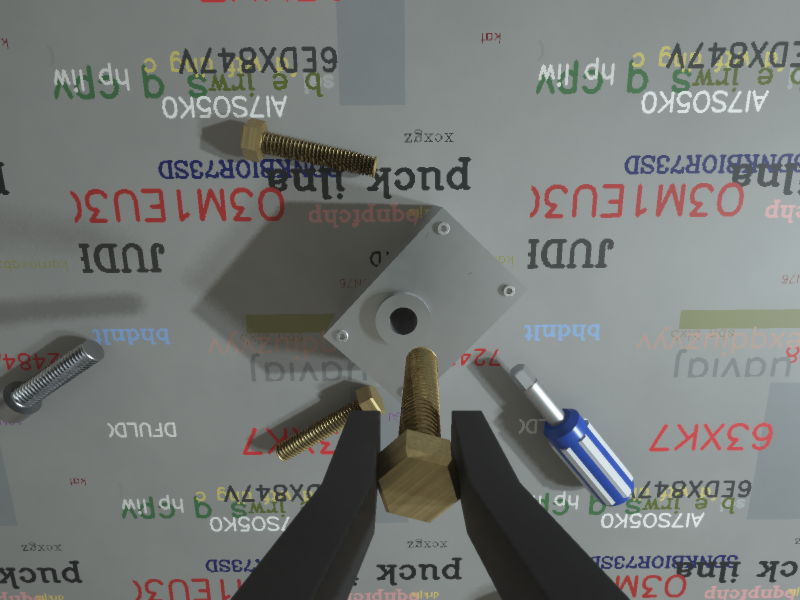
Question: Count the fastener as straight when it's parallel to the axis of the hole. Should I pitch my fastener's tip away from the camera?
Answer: Yes.
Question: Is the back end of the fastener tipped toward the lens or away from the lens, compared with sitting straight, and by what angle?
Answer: Away from the lens, 5°
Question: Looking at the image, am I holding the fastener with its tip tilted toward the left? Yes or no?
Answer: No
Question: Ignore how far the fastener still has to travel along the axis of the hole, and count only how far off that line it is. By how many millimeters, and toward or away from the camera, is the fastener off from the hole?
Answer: 4 mm away from the camera.
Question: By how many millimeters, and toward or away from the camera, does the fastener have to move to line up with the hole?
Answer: 4 mm toward the camera.
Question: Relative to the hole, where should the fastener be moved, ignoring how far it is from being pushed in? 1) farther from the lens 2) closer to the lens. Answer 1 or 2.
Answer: 2
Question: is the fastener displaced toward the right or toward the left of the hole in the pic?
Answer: toward the right
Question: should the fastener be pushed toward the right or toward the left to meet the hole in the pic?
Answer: toward the left
